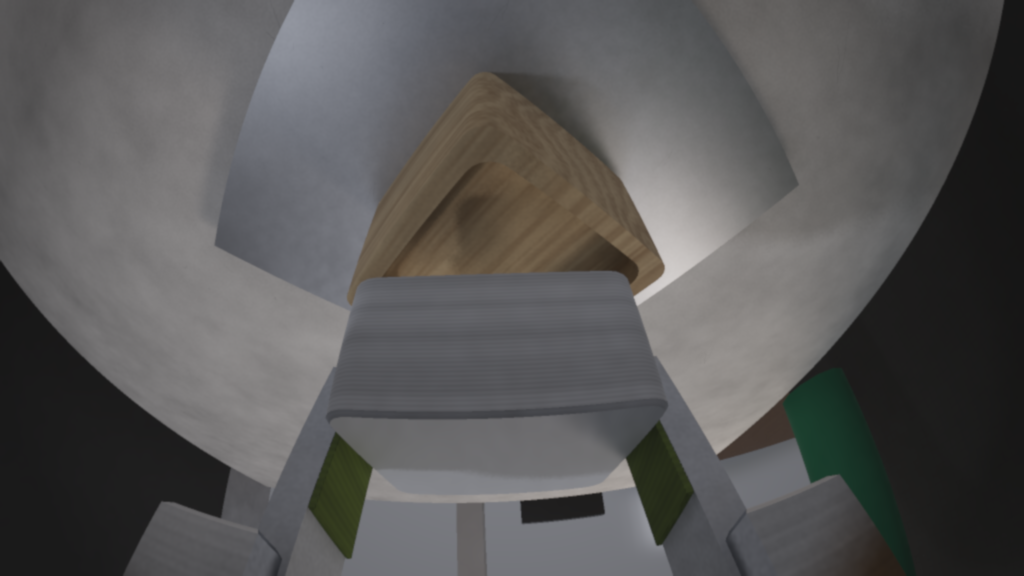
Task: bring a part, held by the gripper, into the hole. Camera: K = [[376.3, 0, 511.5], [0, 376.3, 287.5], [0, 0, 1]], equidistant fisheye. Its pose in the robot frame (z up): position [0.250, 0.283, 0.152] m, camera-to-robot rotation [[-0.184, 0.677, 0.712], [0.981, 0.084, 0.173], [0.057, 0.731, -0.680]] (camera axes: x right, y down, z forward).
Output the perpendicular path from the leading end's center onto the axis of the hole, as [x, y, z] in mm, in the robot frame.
[-3.0, 2.0, 0.0]

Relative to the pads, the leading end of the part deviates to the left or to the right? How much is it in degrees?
0°

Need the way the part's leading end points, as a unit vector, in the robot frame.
[0.00, 0.00, -1.00]

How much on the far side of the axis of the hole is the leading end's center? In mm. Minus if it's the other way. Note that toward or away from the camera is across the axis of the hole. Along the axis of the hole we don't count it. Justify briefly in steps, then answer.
Leading end at (494, 352), hole at (503, 286)
Gap along the axis ≈ 15.4 mm
Pushed straight in, it lands at (492, 295)
Its miss has a component of 8.0 px further from the camera
Scale that way ≈ 3.05 px/mm
Offset = 8.0 / 3.05 = 2.6 mm
So: 2.6

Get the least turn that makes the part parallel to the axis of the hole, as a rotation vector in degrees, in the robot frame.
[0, 0, 0]

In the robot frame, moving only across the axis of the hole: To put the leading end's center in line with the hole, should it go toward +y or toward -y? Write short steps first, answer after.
Move to the right ≈ 2.5 mm, along [-0.19, 0.98, 0.00]
Move further from the camera ≈ -2.6 mm, along [0.98, 0.19, 0.00]
y: 2.5 × 0.98 + -2.6 × 0.19 = 2.0 mm
So: +y

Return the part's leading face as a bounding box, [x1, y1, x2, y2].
[355, 270, 629, 402]

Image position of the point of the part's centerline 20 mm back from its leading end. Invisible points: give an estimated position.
(498, 448)

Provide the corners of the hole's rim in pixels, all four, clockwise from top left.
(484, 150), (647, 272), (515, 363), (364, 300)

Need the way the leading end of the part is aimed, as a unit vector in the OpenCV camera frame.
[-0.06, -0.73, 0.68]

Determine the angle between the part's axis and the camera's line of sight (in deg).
57°

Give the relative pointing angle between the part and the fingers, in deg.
22°

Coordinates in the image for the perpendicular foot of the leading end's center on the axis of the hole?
(507, 344)

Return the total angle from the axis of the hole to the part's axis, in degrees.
0°

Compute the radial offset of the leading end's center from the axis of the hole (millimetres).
3.6 mm
